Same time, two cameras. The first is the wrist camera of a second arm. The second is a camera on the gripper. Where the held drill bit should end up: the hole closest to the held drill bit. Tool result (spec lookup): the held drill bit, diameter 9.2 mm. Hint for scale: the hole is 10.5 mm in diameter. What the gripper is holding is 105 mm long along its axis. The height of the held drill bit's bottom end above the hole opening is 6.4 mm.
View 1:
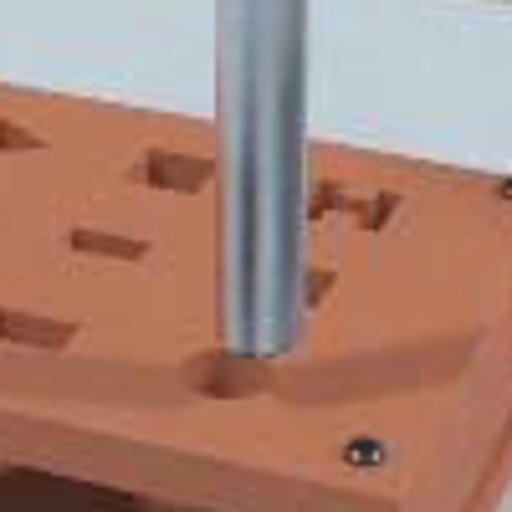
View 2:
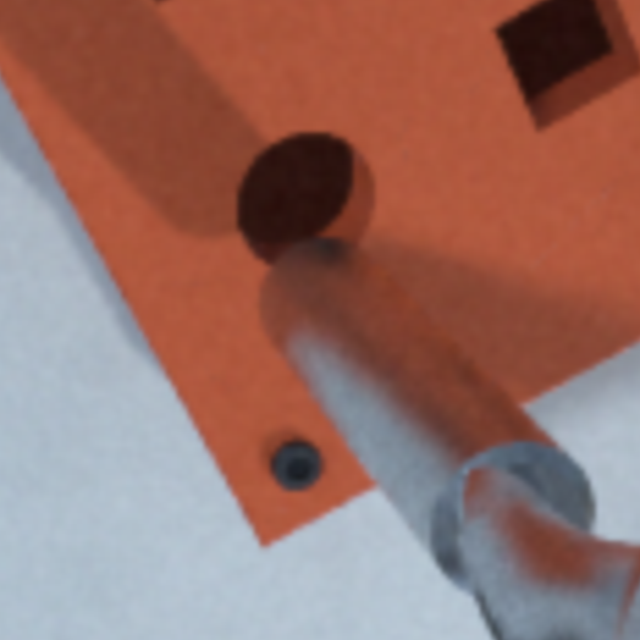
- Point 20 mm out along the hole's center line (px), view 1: x=233, y=205
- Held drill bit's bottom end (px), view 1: x=259, y=341
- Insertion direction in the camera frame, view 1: [-0.04, 0.90, 0.43]
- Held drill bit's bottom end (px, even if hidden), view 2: x=317, y=296
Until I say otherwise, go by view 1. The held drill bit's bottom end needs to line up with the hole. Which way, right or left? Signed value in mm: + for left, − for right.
3.2
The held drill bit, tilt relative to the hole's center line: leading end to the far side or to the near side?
Near side
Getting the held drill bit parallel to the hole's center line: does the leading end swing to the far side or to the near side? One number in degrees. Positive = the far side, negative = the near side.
2
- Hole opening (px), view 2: x=305, y=203
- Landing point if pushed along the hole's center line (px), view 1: x=256, y=393
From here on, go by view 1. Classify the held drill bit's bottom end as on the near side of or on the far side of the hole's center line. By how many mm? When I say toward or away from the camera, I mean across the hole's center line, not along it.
Near side, 3.9 mm
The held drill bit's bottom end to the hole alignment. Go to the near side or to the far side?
Far side
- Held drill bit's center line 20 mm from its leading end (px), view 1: x=261, y=163
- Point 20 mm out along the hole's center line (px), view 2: x=370, y=286
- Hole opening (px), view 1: x=227, y=373
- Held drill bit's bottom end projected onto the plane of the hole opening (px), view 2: x=298, y=270
